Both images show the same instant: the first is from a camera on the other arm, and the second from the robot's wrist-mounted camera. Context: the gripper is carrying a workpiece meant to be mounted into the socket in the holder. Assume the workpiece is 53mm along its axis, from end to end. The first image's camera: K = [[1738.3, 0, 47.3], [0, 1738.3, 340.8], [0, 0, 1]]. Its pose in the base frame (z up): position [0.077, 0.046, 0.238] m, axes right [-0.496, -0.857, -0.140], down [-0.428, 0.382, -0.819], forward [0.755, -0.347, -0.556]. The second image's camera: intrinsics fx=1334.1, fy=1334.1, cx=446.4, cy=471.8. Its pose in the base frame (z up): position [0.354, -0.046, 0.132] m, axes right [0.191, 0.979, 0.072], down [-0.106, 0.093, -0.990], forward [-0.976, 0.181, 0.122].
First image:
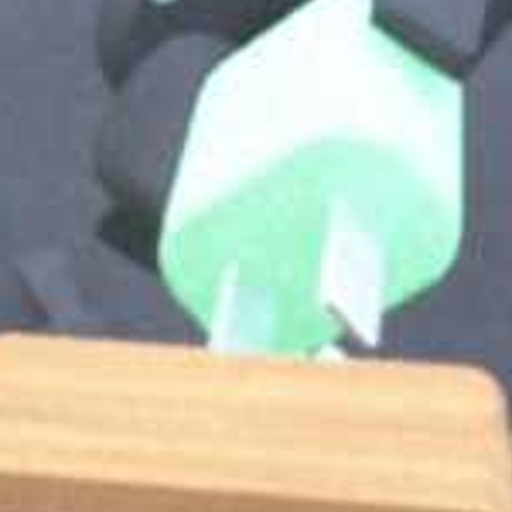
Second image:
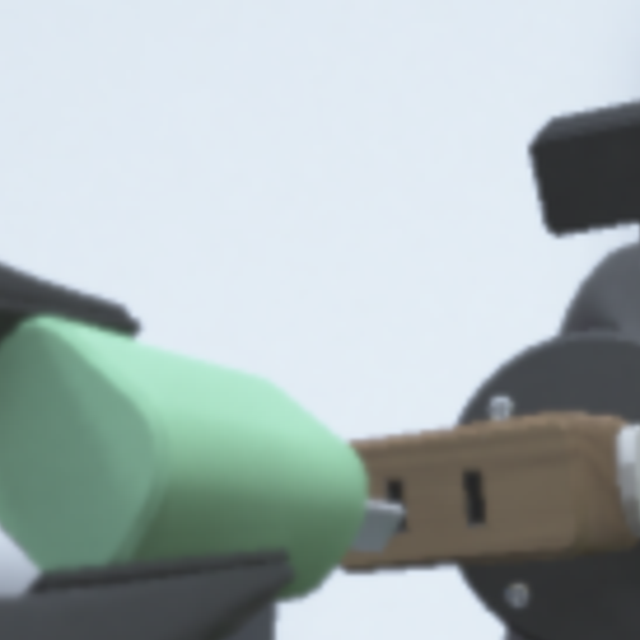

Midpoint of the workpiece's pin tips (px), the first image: (289,358)
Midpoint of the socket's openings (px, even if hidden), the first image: (252,458)
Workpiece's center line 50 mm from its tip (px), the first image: (326,109)
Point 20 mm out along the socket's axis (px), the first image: (268,346)
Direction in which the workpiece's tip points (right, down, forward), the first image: [-0.20, 0.55, -0.81]
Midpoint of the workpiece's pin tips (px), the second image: (358,501)
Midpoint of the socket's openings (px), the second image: (434,502)
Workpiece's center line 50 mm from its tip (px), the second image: (74,454)
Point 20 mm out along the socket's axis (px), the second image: (358,505)
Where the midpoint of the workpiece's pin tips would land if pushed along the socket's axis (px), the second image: (421,498)
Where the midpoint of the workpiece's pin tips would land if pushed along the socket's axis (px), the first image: (278,453)
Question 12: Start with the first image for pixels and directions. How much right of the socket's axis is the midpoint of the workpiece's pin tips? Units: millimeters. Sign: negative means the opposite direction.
1.9
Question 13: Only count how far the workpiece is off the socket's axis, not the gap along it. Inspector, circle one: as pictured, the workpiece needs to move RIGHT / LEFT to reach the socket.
Left
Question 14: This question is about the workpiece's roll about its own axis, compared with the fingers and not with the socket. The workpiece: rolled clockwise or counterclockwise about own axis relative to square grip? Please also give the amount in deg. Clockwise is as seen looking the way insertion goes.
Counterclockwise, 18 degrees
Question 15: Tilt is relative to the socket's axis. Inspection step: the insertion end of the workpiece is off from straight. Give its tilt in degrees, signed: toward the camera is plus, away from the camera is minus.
-7°
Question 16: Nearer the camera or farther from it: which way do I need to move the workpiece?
Farther from it.
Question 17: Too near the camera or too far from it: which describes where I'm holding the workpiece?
Too near the camera.
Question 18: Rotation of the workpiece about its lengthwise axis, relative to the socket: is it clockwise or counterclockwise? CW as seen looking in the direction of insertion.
Clockwise
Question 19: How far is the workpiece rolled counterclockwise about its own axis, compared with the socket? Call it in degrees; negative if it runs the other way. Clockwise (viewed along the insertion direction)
-40
